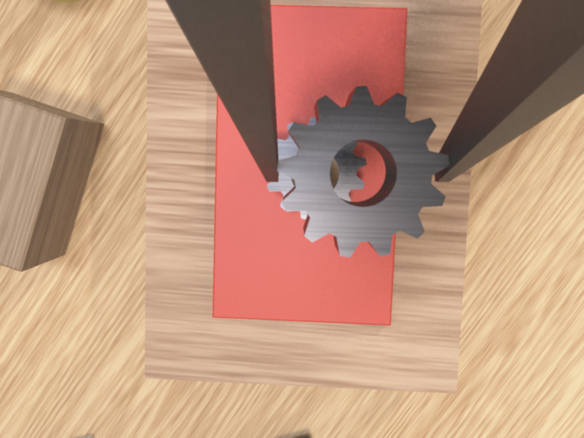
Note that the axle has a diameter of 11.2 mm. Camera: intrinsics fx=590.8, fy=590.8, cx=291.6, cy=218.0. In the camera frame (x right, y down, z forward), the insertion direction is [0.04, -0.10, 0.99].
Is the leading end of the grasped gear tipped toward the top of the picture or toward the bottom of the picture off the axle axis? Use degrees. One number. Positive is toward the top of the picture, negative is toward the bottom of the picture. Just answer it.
0

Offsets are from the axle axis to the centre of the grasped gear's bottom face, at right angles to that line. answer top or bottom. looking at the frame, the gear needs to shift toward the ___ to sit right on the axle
bottom

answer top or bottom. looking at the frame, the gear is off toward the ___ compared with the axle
top

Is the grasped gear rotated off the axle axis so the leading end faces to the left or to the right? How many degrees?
2° left

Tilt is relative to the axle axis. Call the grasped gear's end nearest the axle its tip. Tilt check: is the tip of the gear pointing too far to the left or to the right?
left
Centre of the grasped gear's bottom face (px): (355, 171)
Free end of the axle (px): (314, 173)
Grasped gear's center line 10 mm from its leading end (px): (361, 173)
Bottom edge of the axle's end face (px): (314, 197)
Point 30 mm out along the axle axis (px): (314, 178)
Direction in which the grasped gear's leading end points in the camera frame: [0.00, -0.10, 0.99]
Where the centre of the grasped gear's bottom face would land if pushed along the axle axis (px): (352, 170)
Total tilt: 2°
